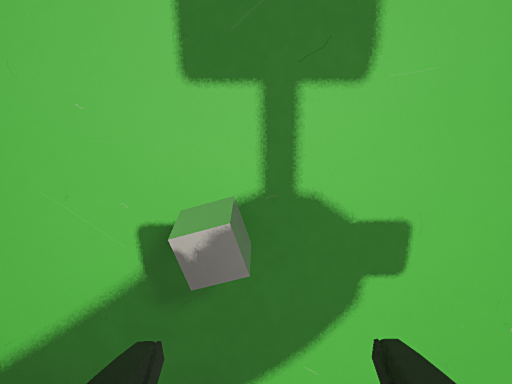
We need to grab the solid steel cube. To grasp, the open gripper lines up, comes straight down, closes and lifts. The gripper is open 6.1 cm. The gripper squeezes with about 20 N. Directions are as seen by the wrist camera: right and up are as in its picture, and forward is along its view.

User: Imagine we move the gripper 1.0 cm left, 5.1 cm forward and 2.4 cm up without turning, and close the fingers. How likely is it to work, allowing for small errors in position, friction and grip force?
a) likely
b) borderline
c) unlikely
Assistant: a
